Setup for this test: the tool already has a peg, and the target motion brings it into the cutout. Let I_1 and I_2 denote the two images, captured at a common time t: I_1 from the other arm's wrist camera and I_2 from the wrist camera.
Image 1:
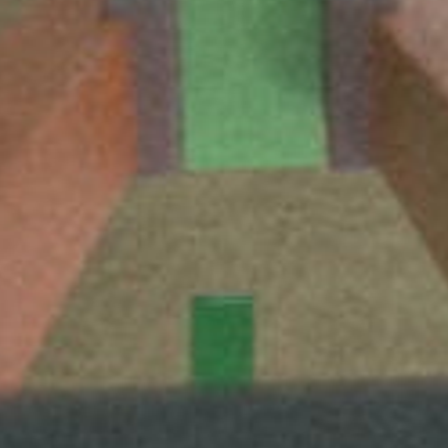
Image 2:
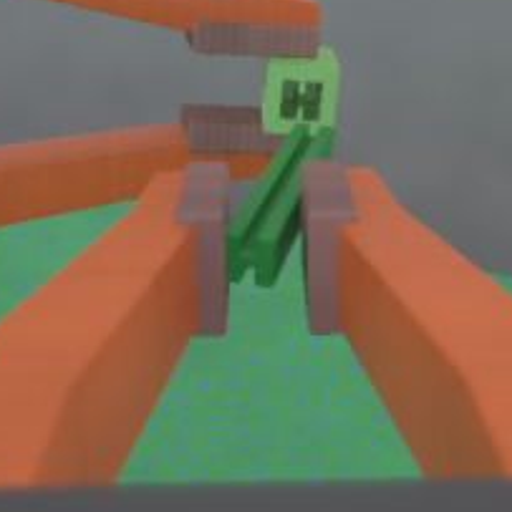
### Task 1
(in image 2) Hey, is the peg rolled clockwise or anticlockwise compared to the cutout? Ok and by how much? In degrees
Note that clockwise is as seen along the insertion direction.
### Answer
1° anticlockwise

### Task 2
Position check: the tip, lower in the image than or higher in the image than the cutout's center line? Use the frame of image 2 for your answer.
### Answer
lower

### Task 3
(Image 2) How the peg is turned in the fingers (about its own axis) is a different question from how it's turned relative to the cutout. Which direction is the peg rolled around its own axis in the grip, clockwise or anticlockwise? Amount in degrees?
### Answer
5° clockwise

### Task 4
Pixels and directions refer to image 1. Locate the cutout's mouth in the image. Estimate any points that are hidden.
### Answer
(253, 149)

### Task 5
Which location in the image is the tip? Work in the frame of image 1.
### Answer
(222, 298)

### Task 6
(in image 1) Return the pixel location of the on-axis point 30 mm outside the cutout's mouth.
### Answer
(260, 407)

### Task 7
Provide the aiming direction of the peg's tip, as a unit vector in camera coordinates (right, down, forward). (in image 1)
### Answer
[-0.01, -1.00, 0.03]

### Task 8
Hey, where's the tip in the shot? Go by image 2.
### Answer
(313, 142)

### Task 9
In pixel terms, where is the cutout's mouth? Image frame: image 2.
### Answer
(301, 100)

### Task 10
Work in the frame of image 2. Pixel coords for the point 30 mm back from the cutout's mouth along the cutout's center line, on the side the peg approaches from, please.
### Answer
(307, 138)

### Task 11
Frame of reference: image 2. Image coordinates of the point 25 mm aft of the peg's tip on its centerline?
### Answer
(292, 181)

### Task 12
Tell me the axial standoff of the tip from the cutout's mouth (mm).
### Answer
17.8

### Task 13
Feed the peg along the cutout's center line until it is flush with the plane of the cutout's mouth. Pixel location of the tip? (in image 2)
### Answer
(309, 120)

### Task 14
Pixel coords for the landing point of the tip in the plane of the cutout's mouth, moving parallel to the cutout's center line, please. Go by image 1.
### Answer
(218, 145)

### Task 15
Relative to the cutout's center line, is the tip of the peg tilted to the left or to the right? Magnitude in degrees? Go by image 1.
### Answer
1° right

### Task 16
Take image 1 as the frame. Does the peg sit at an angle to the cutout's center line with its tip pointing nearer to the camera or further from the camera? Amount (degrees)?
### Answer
11° further
